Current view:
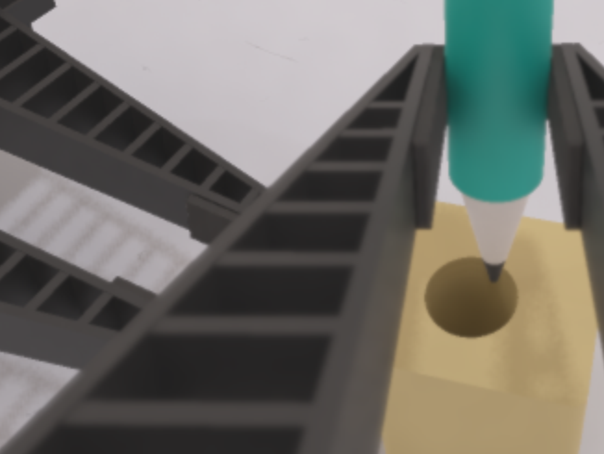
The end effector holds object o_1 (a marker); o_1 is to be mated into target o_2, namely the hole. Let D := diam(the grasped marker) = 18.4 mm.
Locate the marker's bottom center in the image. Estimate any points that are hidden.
(493, 279)

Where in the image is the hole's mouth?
(471, 295)

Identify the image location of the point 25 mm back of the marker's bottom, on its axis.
(495, 191)

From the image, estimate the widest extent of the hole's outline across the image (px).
93

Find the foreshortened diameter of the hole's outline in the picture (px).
80

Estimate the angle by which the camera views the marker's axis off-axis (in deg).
42

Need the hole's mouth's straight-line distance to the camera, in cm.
17.5 cm

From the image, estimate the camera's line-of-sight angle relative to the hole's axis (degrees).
34

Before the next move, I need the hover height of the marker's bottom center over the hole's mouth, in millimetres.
1.9

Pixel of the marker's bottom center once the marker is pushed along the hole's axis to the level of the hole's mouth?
(493, 284)

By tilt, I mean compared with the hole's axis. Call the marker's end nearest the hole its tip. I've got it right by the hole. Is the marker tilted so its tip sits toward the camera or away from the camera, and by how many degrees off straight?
Tip toward the camera, 8°

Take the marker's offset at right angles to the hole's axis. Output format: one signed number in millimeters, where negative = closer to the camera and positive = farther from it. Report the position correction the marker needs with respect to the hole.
-2.7

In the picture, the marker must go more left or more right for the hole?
More left

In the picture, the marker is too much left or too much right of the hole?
Too much right

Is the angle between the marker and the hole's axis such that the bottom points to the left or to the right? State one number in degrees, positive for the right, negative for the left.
-1

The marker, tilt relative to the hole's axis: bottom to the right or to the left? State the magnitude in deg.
1° left
